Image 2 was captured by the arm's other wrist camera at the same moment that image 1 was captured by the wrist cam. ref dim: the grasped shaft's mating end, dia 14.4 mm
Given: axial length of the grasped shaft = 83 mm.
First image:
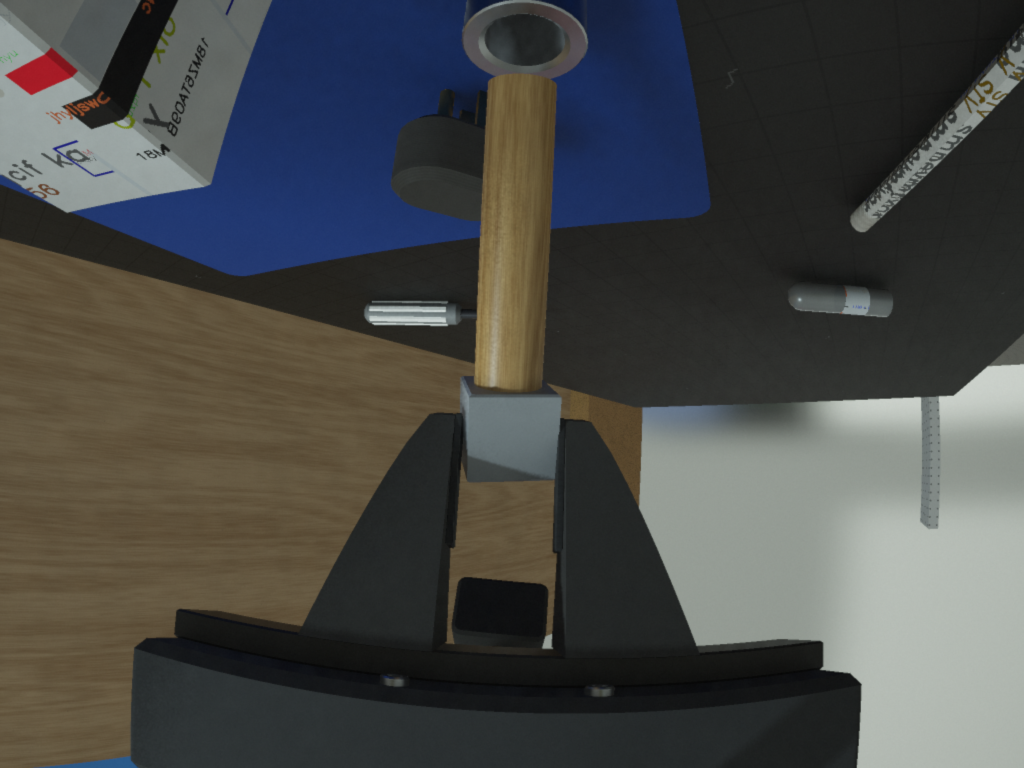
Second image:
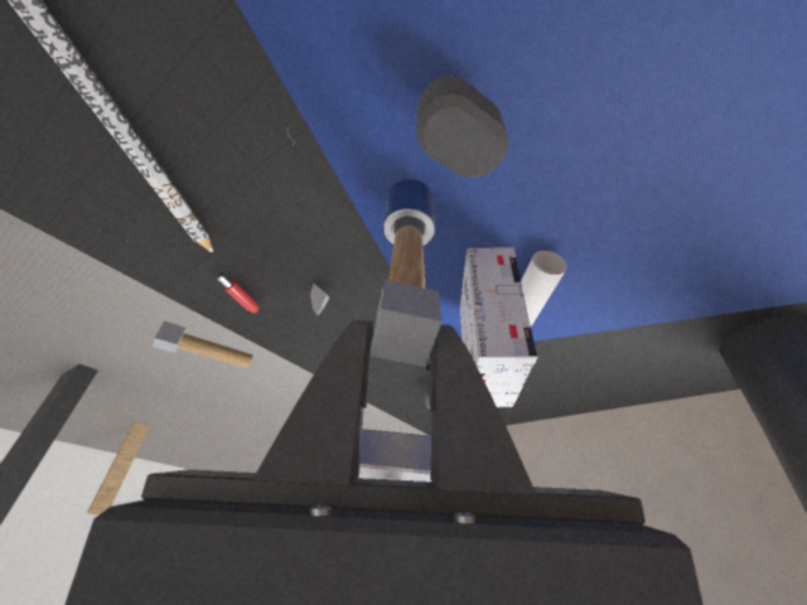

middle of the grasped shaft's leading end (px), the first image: (522, 84)
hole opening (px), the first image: (524, 44)
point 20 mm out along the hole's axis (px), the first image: (520, 116)
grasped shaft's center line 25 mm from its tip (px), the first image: (517, 198)
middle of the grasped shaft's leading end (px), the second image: (408, 239)
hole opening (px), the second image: (408, 230)
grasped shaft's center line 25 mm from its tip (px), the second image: (407, 259)
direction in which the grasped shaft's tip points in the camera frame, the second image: [0.03, -0.53, 0.85]
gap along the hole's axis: 9.5 mm
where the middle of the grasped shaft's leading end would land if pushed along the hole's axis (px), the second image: (409, 226)
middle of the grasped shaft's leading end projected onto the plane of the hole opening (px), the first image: (524, 52)
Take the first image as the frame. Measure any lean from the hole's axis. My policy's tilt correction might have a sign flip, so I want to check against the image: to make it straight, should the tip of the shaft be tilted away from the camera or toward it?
The tip should be tilted away from the camera.
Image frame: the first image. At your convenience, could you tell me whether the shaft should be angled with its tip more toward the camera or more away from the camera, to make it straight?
Away
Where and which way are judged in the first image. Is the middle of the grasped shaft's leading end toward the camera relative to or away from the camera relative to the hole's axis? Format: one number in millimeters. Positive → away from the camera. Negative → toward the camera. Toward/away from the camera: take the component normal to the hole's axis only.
+2.6
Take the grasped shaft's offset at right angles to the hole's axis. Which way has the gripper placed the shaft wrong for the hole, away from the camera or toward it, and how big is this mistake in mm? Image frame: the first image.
Away from the camera, 2.6 mm.
